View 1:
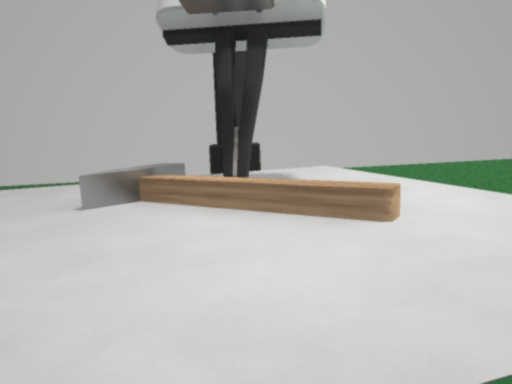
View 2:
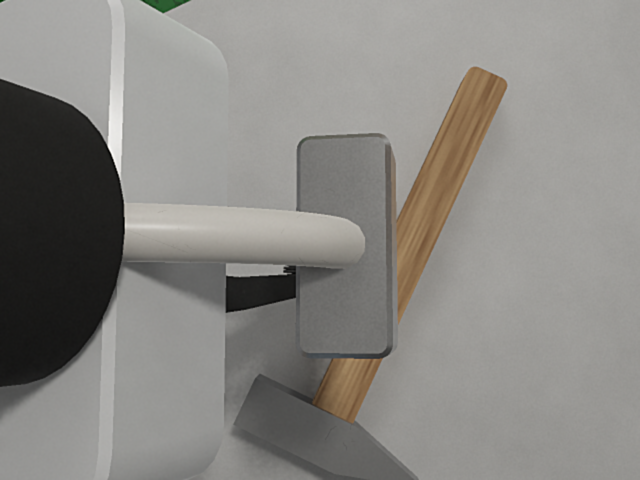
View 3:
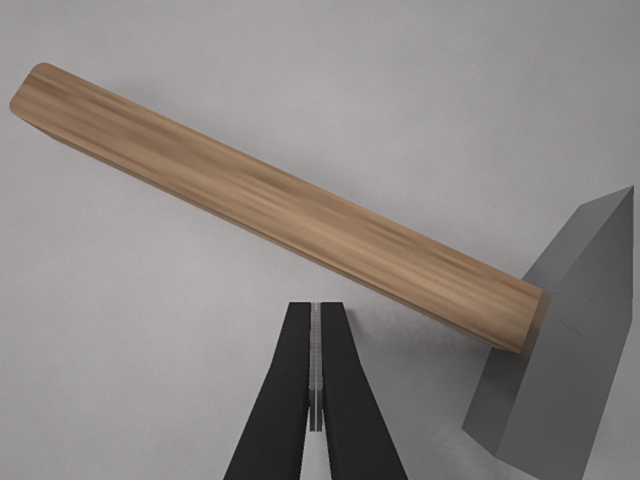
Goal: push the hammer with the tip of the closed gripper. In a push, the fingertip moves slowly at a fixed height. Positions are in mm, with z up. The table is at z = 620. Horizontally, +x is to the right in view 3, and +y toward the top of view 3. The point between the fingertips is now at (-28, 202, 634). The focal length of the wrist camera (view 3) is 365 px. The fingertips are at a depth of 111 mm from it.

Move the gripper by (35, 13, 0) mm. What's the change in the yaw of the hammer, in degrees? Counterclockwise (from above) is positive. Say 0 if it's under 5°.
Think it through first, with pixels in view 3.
The push goes from (315, 318) to (429, 276).
In view 3, it goes mostly right.
The center of mass is at (516, 327). Projected to the push's height, it's at (521, 328).
The push's line passes above the center of mass.
Pushing right, above the center of mass, turns it clockwise.
Answer: -22

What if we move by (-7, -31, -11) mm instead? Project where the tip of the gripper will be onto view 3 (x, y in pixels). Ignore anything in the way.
(293, 416)
